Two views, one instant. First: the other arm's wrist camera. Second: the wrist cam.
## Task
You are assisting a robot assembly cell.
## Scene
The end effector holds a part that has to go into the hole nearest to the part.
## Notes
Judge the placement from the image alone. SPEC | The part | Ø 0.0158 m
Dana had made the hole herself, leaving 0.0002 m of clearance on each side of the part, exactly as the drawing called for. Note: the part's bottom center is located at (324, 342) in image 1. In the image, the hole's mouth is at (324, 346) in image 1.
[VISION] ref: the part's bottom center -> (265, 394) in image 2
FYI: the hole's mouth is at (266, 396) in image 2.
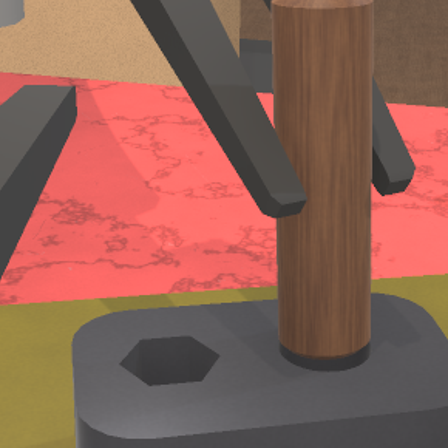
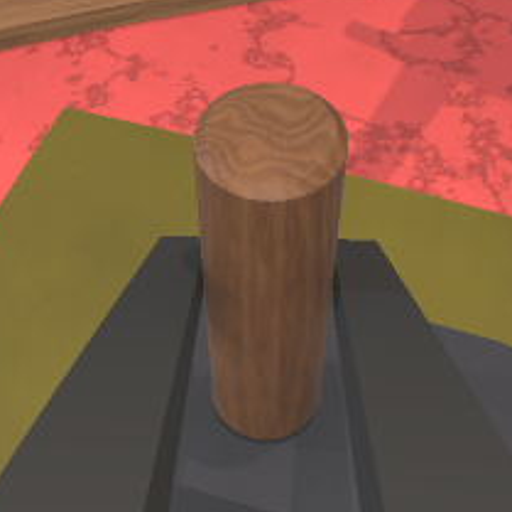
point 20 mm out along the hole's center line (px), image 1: (331, 241)
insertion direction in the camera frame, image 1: [-0.05, 0.92, 0.38]
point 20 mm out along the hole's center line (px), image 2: (266, 317)
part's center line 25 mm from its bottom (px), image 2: (267, 307)
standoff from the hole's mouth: 0.8 mm
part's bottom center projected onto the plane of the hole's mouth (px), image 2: (265, 397)
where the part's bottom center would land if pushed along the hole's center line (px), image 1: (324, 346)

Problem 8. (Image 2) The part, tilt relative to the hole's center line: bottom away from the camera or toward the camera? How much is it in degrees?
away, 6°

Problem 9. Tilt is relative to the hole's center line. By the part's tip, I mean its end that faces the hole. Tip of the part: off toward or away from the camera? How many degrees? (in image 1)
Toward, 5°

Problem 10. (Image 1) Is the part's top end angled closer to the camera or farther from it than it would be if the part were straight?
It's angled farther from the camera.

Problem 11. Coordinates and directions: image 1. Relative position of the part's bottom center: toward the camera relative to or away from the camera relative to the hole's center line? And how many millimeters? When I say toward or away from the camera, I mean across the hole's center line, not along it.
away, 0.1 mm
